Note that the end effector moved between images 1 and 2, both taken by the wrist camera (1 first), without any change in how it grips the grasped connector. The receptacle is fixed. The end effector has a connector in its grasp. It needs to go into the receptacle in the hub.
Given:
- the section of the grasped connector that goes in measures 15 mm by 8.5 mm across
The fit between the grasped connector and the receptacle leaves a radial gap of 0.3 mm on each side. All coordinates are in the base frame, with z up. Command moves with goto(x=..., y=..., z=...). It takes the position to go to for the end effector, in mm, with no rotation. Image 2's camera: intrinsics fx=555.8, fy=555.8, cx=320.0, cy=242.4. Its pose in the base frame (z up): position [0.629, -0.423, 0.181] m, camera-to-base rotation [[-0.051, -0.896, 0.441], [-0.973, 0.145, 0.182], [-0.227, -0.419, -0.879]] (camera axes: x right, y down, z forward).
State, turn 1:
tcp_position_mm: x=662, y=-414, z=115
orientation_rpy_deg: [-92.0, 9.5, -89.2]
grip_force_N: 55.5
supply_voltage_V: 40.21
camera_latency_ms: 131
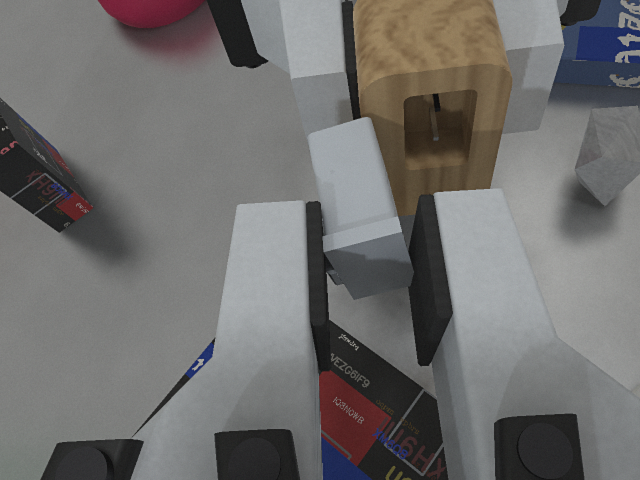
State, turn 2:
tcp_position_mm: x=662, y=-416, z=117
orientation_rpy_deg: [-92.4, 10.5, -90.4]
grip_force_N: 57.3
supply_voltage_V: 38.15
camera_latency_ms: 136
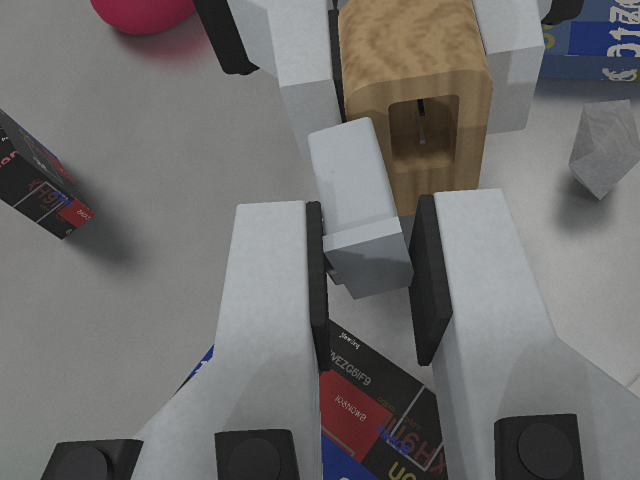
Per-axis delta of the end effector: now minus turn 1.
x=0, y=-2, z=2

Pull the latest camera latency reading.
136 ms

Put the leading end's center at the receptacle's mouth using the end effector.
goto(x=664, y=-426, z=116)
